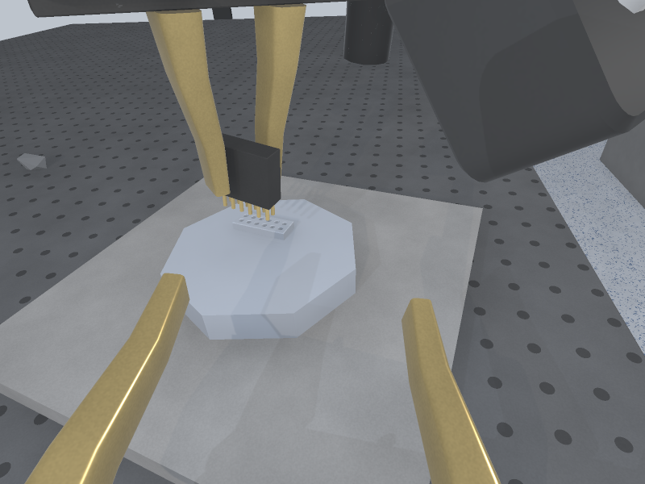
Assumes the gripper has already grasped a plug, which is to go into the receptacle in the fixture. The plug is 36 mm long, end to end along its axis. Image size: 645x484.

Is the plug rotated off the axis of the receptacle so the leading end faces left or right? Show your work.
Leading end at (248, 209)
30 mm back along its center line: (244, 156)
If it were straight, that would be at (238, 155)
The difference has a component of 5.6 px right
At about 2.18 px/mm, that's 5.6 / 2.18 = 2.6 mm
Its top leans asin(2.6 / 30) = 5° that way, so its leading end points left
Answer: Left
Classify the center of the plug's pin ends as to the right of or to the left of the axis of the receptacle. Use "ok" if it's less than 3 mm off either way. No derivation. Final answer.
Left
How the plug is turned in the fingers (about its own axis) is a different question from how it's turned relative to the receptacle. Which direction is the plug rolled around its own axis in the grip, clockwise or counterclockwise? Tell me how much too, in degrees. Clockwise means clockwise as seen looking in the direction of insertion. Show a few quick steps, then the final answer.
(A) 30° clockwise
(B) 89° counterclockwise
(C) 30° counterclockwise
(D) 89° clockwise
Across its leading end, its midline runs from (228, 202) to (270, 216)
Square in the fingers, that would run from (238, 198) to (260, 222)
So it's rolled about 30° counterclockwise
Answer: C
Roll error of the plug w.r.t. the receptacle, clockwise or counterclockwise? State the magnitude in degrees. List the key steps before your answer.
Across its leading end, its midline runs from (228, 202) to (270, 216)
Matched to the receptacle, that would run from (227, 203) to (270, 216)
So it's rolled about 2° clockwise
Answer: 2° clockwise
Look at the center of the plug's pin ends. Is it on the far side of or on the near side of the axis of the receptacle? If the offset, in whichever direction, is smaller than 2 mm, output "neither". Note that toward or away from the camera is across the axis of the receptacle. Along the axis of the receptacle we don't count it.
Near side
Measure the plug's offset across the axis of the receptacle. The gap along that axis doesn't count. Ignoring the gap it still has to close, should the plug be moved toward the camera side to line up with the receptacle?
No
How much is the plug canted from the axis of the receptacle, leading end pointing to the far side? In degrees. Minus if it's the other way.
4
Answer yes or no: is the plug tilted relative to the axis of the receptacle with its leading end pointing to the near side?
No
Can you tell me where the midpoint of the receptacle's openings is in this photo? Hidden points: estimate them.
(262, 221)
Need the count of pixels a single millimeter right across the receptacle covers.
1.8
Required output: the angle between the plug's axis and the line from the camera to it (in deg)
55
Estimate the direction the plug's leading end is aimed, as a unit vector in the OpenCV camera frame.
[-0.05, 0.77, 0.63]
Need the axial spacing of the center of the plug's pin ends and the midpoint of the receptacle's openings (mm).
17.2
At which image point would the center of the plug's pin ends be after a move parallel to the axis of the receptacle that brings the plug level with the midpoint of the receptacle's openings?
(253, 236)
